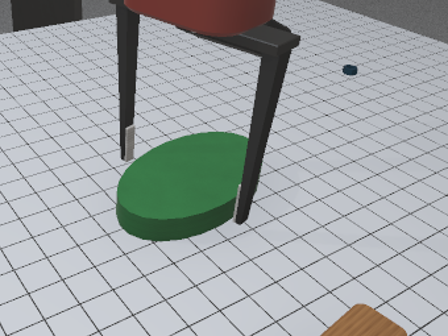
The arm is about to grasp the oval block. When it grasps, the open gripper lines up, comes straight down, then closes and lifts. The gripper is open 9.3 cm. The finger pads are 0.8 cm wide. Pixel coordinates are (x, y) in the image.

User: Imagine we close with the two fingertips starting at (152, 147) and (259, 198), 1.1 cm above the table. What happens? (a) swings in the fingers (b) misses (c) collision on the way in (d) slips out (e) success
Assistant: e
